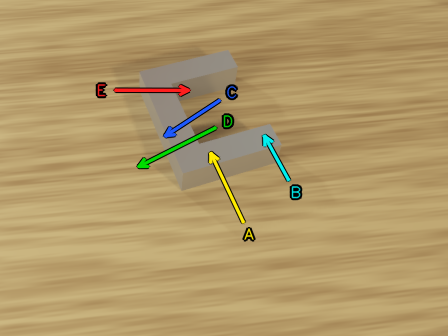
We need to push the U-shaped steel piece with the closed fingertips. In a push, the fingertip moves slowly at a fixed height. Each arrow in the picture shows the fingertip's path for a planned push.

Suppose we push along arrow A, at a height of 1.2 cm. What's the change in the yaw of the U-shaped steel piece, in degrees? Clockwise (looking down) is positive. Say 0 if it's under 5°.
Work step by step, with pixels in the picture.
The push goes from (243, 222) to (210, 153).
In the picture, it goes mostly up.
The center of mass is at (196, 118).
The push's line passes through the center of mass.
Pushing up, through the center of mass, slides it with almost no turn.
Answer: 0
